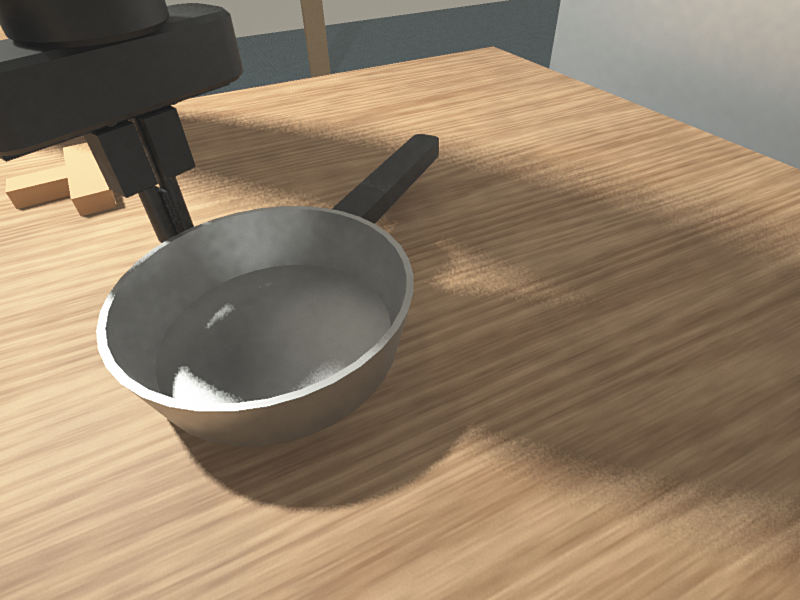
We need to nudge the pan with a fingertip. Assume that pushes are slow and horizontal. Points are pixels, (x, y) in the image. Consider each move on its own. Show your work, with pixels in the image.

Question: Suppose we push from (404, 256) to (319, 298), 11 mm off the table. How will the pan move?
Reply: Center of mass: (285, 310)
Looking along the push, its line passes 1 mm left of the center of mass.
That leaves almost no lever to turn it.
Answer: It slides along with almost no turn.

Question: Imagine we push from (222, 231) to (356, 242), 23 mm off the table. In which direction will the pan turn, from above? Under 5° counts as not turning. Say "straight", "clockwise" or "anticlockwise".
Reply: Center of mass: (285, 310)
Looking along the push, its line passes 55 mm left of the center of mass.
Pushing on the left turns it clockwise.
Answer: clockwise
